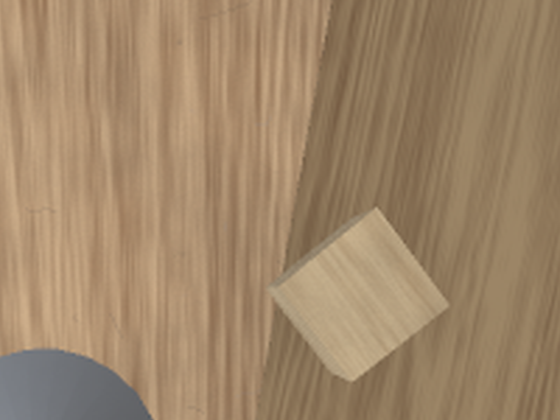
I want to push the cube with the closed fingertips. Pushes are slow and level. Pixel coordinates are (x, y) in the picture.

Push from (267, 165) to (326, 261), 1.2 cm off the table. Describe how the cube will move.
It slides along with almost no turn.
